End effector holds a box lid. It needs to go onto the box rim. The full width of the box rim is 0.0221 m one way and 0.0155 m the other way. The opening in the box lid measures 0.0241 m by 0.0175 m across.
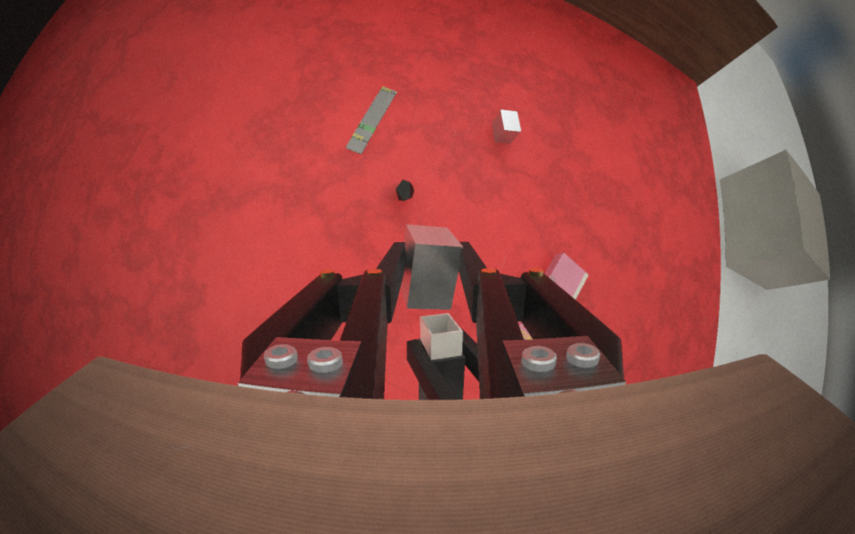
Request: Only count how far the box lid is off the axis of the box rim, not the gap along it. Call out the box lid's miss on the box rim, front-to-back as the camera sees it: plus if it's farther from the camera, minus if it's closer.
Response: +3.6 mm
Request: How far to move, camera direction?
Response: 3.6 mm toward the camera.
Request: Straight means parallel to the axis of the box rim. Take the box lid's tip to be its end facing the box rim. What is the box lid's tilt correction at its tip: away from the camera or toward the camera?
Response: The tip needs 6° toward the camera.
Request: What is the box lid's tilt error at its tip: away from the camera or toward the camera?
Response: The tip is off by 6° away from the camera.
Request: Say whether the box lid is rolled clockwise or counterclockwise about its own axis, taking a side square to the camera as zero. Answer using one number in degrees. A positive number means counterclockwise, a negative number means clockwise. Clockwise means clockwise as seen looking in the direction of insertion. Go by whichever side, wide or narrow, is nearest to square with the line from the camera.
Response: 15
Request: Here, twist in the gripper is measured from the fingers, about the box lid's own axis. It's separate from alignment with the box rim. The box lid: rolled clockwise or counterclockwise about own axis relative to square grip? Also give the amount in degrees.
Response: Counterclockwise, 12 deg
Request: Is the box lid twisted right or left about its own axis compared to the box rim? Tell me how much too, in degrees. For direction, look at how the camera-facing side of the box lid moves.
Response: Left, 2 deg
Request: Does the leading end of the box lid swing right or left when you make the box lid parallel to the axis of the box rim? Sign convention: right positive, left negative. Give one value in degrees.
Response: 9
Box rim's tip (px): (440, 323)
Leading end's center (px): (423, 295)
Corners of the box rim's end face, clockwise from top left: (419, 316), (448, 313), (462, 331), (431, 335)
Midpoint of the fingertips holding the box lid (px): (431, 254)
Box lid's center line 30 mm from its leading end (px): (432, 237)
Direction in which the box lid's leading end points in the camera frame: [-0.14, 0.92, 0.37]
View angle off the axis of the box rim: 64 deg
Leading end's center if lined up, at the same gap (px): (440, 297)
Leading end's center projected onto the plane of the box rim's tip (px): (423, 320)
